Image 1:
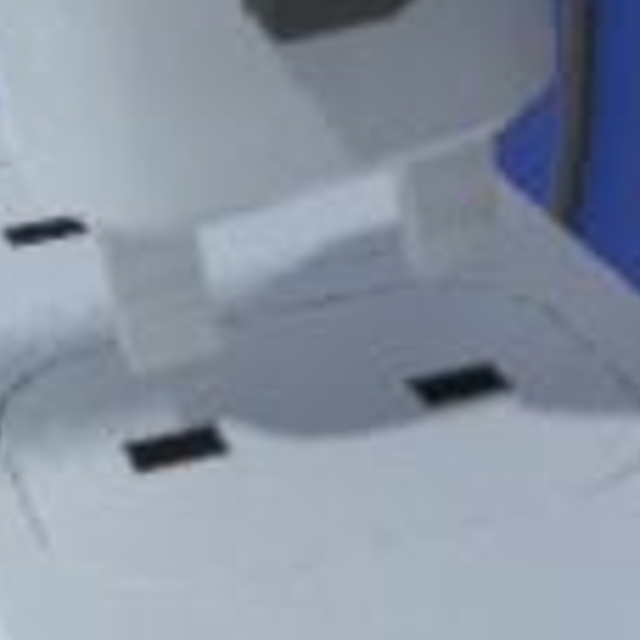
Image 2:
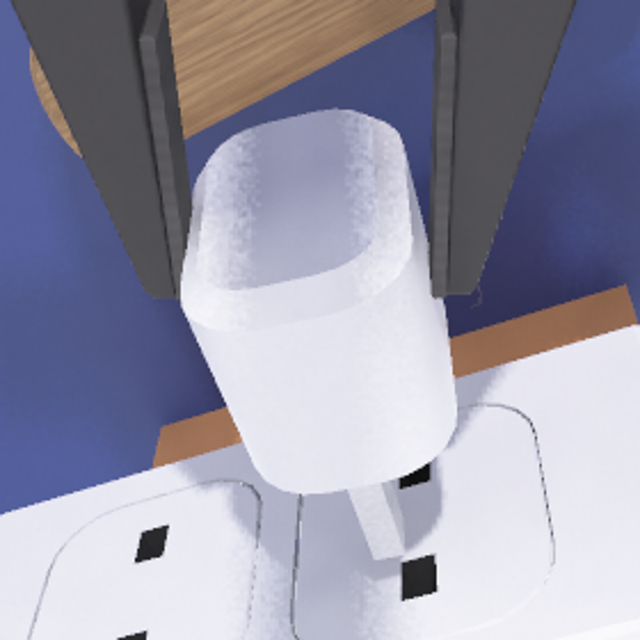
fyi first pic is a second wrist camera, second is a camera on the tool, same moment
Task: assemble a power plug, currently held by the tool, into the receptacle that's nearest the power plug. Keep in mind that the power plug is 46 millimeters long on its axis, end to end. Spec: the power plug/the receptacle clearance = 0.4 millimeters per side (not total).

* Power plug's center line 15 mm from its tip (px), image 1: [286, 132]
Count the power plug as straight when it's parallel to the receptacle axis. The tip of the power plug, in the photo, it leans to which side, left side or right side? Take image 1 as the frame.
right
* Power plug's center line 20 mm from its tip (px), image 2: [348, 369]
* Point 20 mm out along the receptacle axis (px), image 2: [364, 410]
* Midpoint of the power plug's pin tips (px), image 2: [386, 477]
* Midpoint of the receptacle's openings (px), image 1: [321, 415]
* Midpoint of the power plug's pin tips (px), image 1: [316, 308]
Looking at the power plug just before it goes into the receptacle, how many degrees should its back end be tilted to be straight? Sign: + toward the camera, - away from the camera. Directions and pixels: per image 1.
-9°
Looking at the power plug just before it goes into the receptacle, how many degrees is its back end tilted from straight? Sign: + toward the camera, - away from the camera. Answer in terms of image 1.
+9°
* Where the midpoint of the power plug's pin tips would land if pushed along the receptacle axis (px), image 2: [406, 519]
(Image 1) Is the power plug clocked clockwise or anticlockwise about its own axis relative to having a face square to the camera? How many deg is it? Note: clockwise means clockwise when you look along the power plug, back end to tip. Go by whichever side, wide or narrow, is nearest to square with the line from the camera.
Anticlockwise, 15°
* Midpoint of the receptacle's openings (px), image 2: [416, 520]
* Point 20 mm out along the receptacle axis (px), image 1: [304, 165]
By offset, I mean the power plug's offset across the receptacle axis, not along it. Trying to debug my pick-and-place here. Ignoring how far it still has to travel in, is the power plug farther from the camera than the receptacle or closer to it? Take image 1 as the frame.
Farther
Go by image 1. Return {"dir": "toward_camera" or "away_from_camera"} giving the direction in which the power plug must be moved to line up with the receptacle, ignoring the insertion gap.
{"dir": "toward_camera"}
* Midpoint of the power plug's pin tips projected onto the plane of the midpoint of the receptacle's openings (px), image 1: [322, 405]
